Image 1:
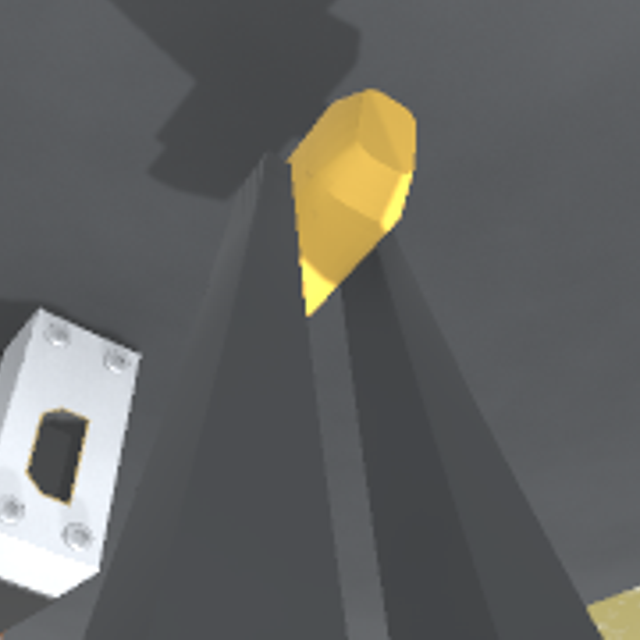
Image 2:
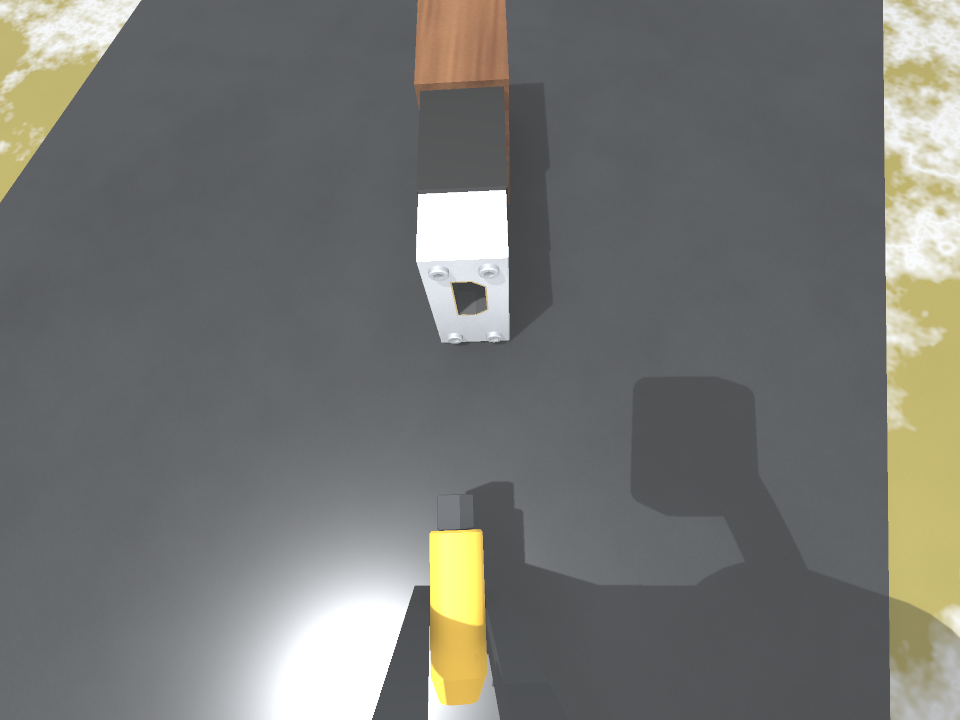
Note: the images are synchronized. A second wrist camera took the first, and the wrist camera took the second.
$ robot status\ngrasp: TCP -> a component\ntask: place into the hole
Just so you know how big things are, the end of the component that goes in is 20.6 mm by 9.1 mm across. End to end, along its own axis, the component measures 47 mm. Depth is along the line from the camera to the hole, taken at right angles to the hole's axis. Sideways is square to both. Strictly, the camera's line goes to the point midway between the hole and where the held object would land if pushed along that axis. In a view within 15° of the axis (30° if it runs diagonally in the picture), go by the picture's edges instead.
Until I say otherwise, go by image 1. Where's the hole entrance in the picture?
(57, 452)
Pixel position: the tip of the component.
(224, 319)
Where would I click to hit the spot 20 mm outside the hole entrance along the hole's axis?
(97, 414)
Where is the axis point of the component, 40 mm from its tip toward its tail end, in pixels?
(360, 162)
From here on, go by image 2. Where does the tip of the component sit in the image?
(454, 496)
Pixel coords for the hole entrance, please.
(470, 299)
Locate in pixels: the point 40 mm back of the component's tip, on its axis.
(457, 661)
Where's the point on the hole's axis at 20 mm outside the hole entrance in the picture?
(471, 359)
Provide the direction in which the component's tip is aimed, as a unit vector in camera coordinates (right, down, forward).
[-0.03, -0.95, 0.30]
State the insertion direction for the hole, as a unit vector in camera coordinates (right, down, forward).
[-0.01, -0.93, 0.37]
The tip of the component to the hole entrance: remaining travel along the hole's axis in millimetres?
58.7 mm
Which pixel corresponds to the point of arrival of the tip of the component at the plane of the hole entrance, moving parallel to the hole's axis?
(455, 303)
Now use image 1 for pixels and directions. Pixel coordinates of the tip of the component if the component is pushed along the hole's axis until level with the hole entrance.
(82, 451)
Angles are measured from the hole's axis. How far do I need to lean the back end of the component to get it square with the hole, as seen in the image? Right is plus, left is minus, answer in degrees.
2.8°
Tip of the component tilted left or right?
Right
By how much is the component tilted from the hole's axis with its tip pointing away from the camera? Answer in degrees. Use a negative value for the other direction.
-3.2
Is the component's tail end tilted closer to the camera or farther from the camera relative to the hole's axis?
farther
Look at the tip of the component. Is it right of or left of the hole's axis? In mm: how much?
right, 3.3 mm
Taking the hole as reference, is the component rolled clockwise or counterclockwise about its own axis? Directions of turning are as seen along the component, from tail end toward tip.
clockwise
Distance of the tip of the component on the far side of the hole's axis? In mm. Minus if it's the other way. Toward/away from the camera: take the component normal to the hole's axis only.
4.6
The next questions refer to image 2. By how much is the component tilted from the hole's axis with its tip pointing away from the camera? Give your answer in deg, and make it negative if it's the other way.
-4.1
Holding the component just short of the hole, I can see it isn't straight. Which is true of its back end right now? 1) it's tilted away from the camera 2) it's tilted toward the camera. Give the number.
1
